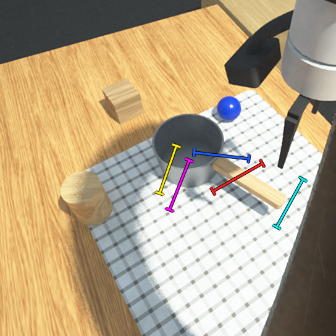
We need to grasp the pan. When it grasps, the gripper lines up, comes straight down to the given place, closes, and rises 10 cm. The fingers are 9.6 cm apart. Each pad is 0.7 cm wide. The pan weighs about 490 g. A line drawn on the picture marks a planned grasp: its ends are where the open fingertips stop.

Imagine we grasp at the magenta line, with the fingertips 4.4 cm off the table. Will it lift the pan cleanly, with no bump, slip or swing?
Yes
